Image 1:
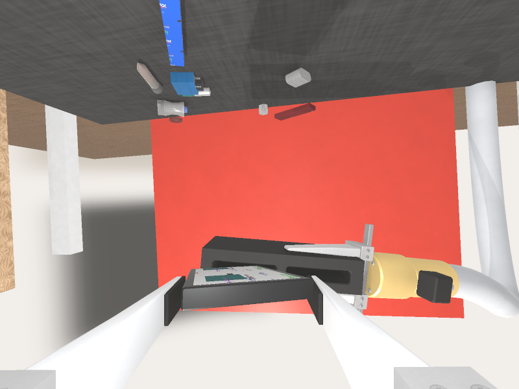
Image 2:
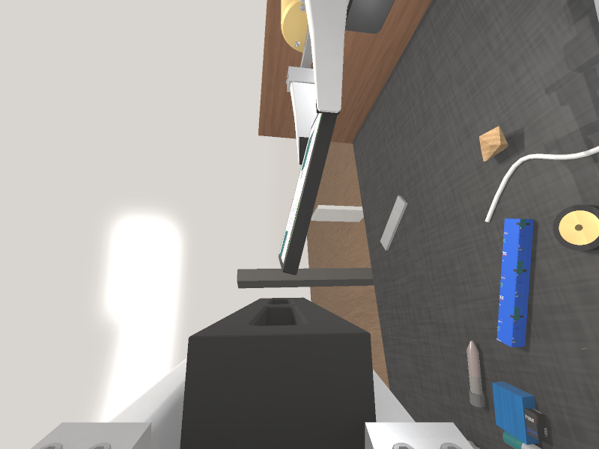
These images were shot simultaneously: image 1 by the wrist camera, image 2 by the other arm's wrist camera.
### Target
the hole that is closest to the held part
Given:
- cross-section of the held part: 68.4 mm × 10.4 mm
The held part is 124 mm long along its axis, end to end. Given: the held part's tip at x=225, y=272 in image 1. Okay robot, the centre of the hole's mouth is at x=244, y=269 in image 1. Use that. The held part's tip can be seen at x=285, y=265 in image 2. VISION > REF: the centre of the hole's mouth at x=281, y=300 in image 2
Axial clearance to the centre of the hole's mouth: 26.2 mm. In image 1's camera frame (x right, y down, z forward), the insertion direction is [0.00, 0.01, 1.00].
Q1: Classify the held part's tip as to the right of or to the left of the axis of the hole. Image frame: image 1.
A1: left
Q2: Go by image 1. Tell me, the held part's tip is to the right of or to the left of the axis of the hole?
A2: left
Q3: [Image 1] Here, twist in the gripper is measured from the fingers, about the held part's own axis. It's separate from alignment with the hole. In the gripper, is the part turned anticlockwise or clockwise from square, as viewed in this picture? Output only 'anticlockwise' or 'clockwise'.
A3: anticlockwise
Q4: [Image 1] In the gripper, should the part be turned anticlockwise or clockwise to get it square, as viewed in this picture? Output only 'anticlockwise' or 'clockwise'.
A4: clockwise
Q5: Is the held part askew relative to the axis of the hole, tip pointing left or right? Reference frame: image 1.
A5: left
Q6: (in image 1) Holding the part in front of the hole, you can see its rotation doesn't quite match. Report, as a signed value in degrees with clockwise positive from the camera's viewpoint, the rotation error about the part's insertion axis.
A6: -5 degrees
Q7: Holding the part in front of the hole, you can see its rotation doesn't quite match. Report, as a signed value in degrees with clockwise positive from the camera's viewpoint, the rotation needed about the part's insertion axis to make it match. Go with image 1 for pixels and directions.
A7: +5 degrees
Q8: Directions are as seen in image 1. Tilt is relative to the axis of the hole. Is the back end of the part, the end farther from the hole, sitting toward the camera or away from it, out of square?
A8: Toward the camera
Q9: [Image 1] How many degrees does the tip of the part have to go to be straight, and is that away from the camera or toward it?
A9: 17°, toward the camera
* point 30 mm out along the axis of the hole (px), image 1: x=242, y=278
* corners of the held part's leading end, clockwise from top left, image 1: x=191, y=269, x=257, y=266, x=257, y=275, x=190, y=279
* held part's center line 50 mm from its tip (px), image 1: x=232, y=277
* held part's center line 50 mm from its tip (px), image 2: x=301, y=204
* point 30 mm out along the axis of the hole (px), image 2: x=281, y=258
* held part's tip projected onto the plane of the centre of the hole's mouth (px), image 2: x=285, y=299
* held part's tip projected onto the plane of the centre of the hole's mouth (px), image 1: x=228, y=264
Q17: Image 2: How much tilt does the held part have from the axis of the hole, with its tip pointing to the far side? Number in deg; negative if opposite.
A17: 13
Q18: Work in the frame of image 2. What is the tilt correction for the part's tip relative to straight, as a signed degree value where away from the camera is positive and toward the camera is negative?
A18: -13°
